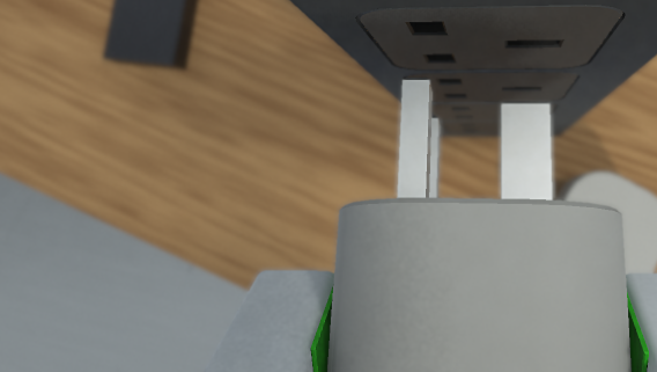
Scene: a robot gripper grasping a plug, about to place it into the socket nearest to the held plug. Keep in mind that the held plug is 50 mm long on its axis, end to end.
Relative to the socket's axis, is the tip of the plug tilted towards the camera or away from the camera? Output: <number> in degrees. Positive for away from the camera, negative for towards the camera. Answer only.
+8.1
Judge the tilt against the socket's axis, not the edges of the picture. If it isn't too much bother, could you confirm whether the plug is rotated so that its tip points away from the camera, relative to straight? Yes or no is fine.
Yes
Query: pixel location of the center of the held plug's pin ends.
(480, 103)
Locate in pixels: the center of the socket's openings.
(489, 44)
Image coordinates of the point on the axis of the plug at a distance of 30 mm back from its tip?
(478, 290)
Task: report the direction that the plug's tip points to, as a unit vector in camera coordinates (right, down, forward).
[0.02, -0.96, 0.29]
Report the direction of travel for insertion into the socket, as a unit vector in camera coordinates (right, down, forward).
[0.00, -0.99, 0.15]
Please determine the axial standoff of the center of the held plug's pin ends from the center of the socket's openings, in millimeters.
10.2 mm
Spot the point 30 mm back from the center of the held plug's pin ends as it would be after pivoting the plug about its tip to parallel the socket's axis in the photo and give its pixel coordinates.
(480, 288)
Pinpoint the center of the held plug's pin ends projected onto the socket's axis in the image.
(489, 103)
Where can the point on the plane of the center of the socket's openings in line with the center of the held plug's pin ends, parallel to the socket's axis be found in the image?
(479, 44)
